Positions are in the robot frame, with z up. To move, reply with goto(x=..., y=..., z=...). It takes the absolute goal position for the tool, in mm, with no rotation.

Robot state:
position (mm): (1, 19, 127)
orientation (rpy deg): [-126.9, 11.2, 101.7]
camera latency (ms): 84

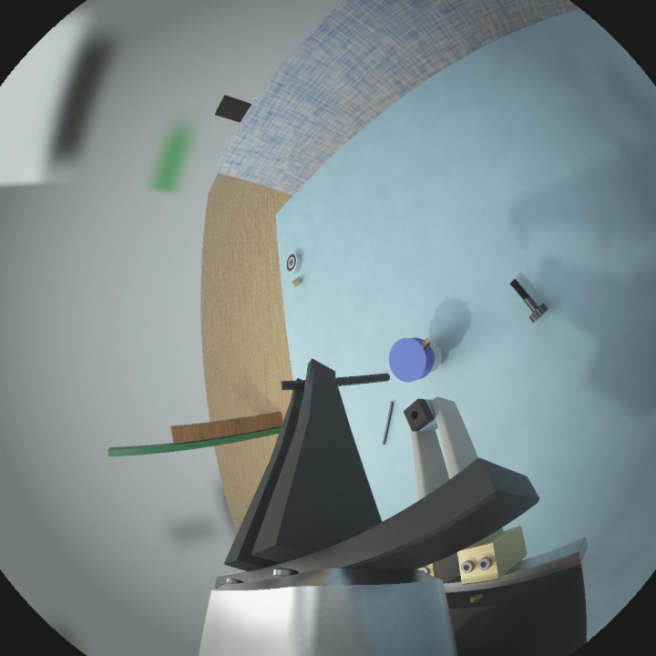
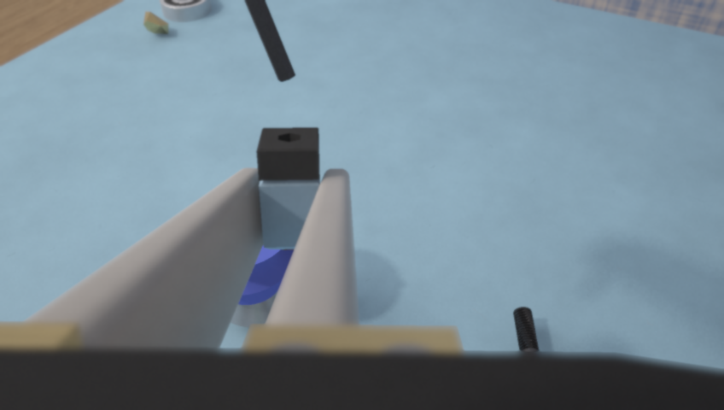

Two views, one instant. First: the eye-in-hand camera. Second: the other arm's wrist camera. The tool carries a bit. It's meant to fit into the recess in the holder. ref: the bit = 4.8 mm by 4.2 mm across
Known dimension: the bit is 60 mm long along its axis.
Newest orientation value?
[-126.9, 11.2, 101.7]
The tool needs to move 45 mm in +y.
goto(x=1, y=64, z=127)
